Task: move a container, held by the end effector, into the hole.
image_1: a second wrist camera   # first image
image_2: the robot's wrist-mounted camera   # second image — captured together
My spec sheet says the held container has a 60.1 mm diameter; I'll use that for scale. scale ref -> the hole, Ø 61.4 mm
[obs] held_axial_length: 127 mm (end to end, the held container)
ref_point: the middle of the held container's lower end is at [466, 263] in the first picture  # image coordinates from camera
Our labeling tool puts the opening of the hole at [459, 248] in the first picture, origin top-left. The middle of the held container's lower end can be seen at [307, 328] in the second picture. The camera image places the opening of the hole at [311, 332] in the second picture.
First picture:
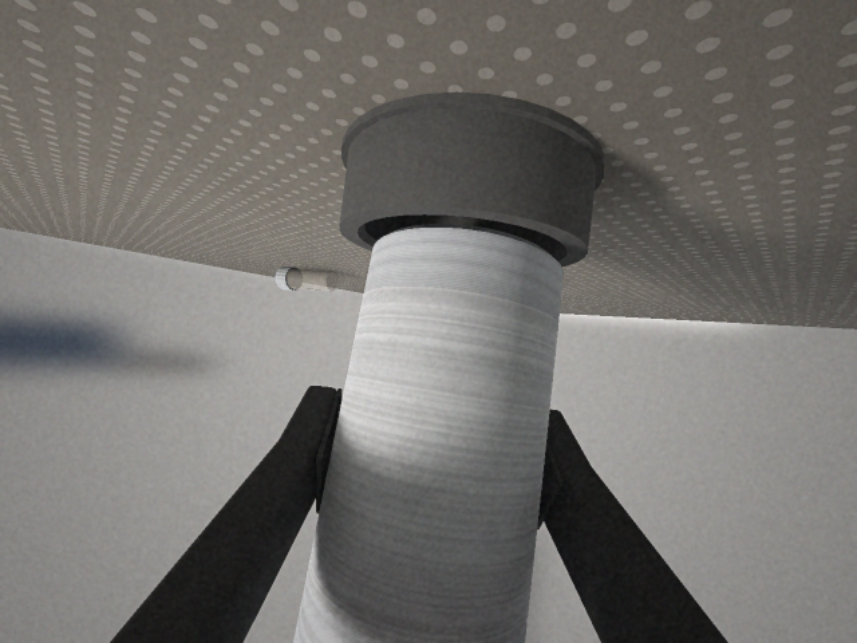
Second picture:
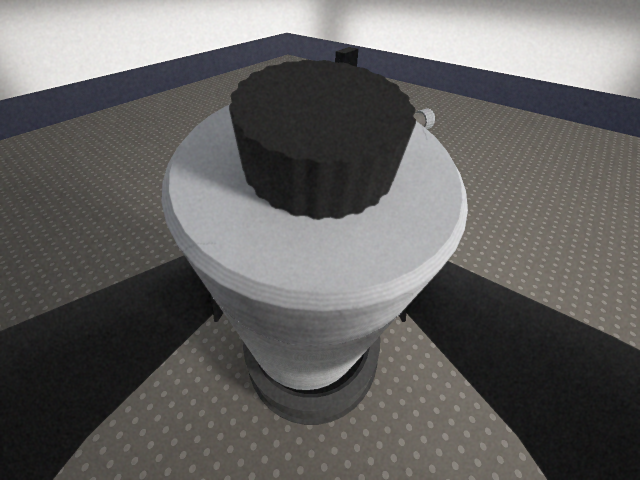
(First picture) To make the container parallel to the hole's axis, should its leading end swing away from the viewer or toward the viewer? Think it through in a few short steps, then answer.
If it were straight, the container would be seen about 79° from end-on
It's seen about 70° from end-on
Its rear end leans 79 - 70 = 9° toward the viewer, so its leading end points away from the viewer
Answer: toward
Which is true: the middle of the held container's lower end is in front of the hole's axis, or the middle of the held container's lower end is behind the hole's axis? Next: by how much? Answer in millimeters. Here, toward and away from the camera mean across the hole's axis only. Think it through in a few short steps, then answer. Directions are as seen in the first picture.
The first picture: leading end at [466, 263], hole at [459, 248]
The second picture: leading end at [307, 328], hole at [311, 332]
Let g be the gap along the axis, d the offset away from the first picture's camera, and s the offset to the right in the first picture
s ≈ 2.6 mm
In the first picture it looks 4.6 mm out along the axis: 0.97 g + 0.23 d = 4.6
In the second picture it looks 2.2 mm out along the axis: 0.4 g + 0.91 d - 0.08 s = 2.2
Solving: g = 4.6 mm, d = 0.6 mm
Answer: 0.6 mm behind
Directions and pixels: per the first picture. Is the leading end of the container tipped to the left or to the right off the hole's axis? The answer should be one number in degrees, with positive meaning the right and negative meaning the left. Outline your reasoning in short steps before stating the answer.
Leading end at [466, 263]
50 mm back along its center line: [441, 420]
If it were straight, that would be at [448, 417]
The difference has a component of 6.2 px to the left
At about 3.22 px/mm, that's 6.2 / 3.22 = 1.9 mm
Its rear end leans asin(1.9 / 50) = 2° that way, so its leading end points to the right
Answer: +2
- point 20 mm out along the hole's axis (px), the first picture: [452, 310]
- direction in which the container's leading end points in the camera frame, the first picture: [0.16, -0.97, 0.17]
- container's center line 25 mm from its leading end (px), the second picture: [308, 313]
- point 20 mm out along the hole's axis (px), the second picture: [311, 315]
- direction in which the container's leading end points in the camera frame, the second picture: [-0.06, 0.56, 0.82]
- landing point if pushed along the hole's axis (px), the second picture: [307, 331]
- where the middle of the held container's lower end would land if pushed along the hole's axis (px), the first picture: [467, 249]
